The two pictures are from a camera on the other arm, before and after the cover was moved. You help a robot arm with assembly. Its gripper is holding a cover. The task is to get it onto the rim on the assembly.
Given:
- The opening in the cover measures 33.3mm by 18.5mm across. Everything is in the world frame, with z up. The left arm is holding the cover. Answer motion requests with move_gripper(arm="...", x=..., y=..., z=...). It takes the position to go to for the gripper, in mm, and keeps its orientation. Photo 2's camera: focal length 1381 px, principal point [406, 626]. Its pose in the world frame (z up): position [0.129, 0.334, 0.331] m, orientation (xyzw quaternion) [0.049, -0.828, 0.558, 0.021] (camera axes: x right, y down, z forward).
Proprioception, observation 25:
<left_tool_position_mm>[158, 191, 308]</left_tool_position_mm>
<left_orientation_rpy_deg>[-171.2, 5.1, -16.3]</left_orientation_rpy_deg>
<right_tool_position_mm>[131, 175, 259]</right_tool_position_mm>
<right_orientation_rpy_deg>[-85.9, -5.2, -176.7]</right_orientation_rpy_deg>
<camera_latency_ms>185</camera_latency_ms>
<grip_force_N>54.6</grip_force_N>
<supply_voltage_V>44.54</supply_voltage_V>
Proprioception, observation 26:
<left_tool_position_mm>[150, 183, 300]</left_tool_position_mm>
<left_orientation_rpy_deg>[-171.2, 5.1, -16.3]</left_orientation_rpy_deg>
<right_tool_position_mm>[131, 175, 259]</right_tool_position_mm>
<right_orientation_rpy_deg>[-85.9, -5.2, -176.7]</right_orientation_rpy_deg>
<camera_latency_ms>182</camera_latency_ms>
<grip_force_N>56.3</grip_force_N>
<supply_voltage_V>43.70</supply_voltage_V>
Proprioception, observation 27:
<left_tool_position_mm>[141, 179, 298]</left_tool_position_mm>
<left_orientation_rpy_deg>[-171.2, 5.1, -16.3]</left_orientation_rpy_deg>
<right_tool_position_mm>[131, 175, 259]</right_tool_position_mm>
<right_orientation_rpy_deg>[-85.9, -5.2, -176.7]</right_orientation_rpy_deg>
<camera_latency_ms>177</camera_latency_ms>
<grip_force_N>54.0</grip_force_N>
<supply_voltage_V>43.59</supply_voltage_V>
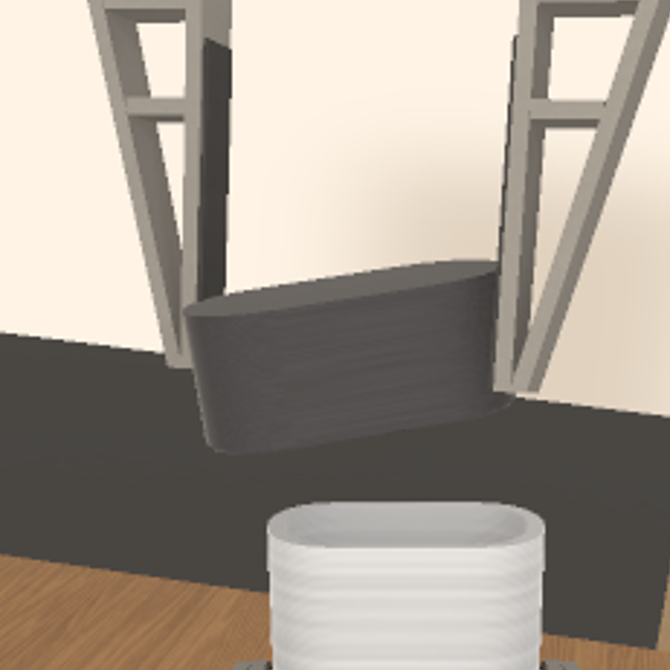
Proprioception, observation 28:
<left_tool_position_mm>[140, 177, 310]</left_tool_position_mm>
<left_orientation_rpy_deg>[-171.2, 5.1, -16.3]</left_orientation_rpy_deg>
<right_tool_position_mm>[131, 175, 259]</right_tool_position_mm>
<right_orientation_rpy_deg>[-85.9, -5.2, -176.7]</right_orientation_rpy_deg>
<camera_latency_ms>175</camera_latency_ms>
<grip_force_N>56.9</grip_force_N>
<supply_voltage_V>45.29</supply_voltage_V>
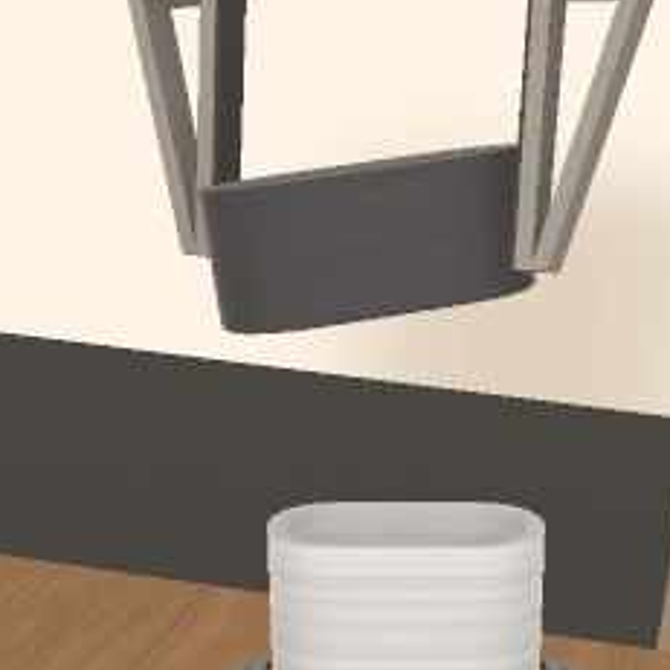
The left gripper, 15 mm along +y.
move_gripper(arm="left", x=140, y=192, z=310)
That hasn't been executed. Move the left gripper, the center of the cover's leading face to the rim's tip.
move_gripper(arm="left", x=135, y=179, z=285)
